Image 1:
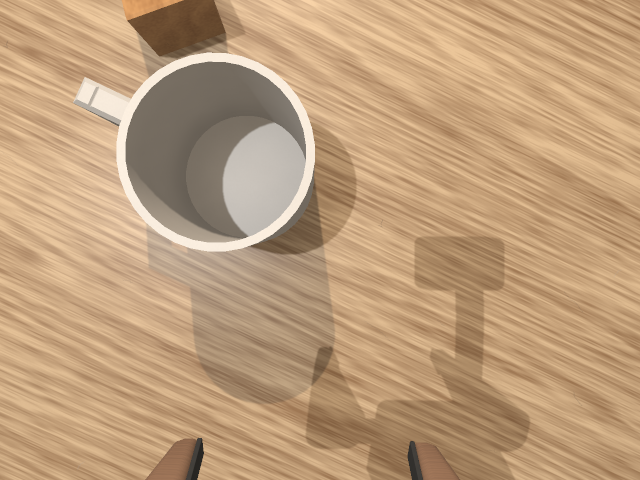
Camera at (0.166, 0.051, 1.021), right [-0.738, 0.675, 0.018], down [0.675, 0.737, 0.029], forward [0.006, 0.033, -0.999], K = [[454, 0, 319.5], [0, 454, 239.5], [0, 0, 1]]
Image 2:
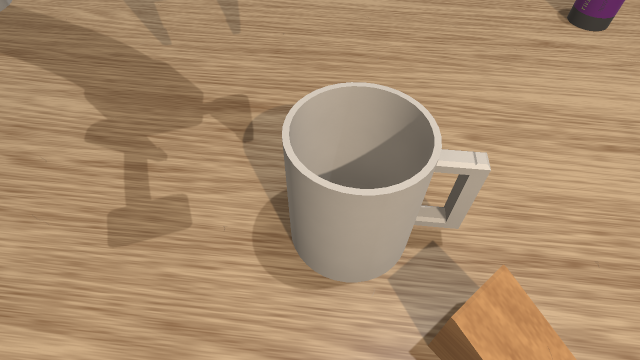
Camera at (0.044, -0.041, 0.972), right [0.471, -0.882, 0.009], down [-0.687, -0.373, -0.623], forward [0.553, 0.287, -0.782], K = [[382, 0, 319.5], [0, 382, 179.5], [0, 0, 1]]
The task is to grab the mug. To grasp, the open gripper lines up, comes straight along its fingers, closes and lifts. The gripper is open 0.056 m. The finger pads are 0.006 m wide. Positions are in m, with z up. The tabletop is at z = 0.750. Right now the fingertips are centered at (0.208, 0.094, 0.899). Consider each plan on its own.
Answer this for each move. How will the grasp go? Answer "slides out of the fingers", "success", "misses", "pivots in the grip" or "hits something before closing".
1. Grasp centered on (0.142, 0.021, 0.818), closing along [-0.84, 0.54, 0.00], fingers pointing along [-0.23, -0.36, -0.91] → success
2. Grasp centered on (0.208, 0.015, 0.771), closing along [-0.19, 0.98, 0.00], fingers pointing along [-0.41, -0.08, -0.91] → slides out of the fingers
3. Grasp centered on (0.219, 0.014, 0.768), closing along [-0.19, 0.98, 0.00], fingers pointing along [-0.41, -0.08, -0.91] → misses
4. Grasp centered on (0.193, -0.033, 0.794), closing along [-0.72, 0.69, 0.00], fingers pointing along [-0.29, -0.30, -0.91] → success
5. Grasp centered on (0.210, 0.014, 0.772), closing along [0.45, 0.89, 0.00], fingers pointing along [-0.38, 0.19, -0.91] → hits something before closing
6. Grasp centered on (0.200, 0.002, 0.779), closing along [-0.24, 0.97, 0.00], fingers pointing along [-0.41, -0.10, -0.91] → hits something before closing
